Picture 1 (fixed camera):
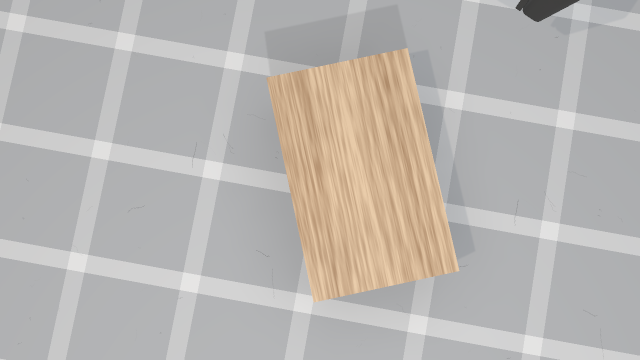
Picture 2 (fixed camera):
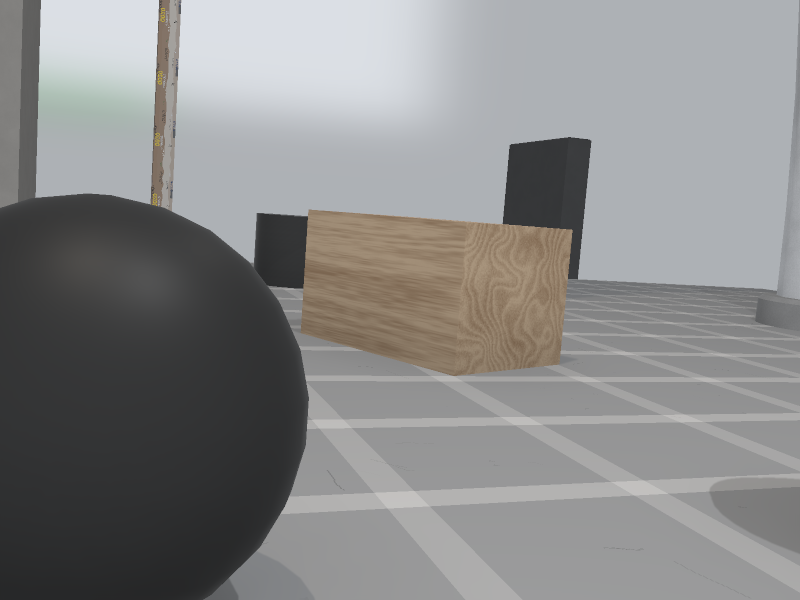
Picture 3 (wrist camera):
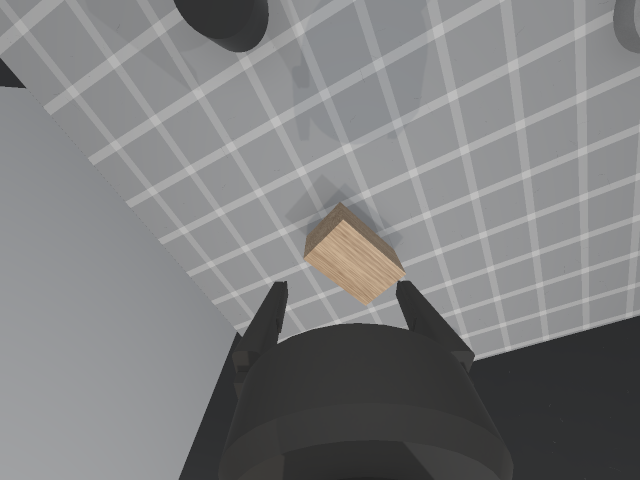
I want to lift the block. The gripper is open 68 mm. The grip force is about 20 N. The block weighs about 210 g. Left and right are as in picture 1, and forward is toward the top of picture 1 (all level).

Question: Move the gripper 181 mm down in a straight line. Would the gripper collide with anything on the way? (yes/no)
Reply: yes
